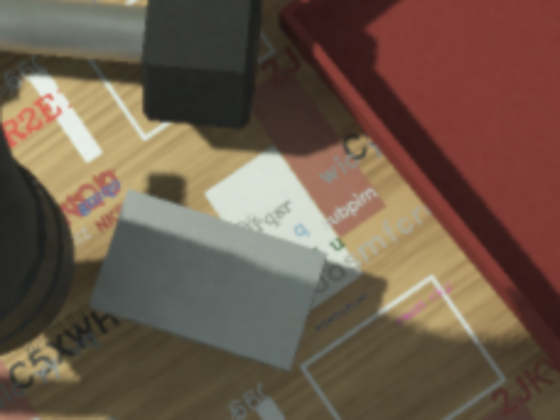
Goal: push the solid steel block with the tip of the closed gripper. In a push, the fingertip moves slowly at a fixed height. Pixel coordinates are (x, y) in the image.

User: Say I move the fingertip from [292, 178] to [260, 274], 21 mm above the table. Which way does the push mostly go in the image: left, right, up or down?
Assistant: down

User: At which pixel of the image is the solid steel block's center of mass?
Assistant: [209, 282]

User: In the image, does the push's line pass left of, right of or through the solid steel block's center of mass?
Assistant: Right of it

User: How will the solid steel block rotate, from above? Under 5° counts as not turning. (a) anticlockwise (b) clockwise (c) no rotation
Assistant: b
